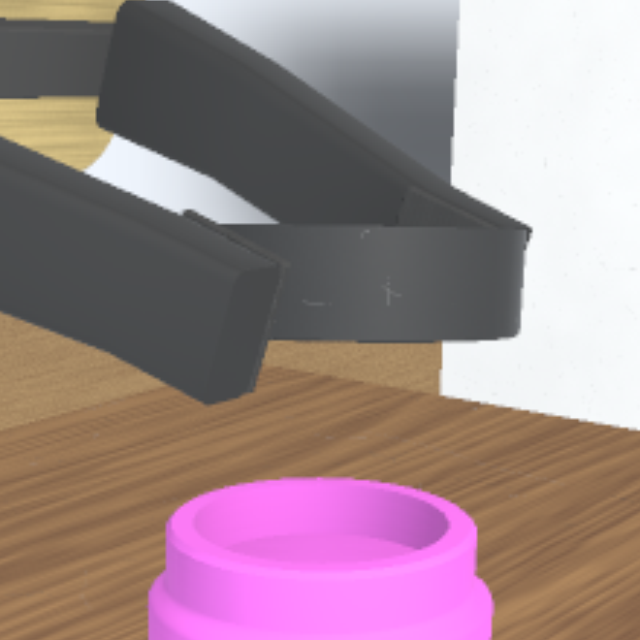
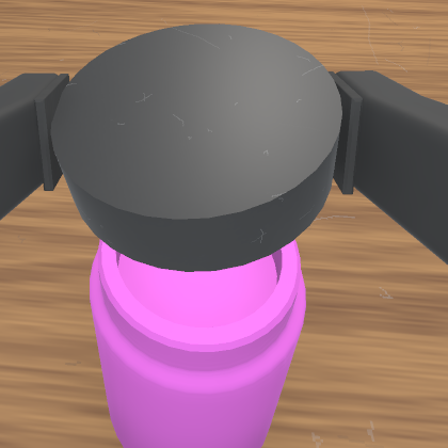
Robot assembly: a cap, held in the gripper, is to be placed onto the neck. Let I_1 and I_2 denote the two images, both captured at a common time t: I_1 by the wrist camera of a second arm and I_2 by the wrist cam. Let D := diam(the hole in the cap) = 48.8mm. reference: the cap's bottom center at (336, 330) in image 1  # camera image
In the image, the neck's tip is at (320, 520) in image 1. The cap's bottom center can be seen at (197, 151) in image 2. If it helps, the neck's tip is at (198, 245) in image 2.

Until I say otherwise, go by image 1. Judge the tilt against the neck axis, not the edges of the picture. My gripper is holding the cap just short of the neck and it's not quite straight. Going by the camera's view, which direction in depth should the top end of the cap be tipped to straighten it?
Toward the camera
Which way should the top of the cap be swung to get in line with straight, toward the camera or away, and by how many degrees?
Toward the camera, 8°
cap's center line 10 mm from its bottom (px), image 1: (338, 259)
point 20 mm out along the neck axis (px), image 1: (322, 391)
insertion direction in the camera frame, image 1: [0.01, 0.91, 0.42]
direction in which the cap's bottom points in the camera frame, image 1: [-0.02, 0.96, 0.29]
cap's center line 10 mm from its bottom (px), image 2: (192, 116)
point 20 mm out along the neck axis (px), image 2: (201, 187)
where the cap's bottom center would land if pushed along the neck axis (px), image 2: (192, 240)
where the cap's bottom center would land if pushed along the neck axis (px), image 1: (332, 520)
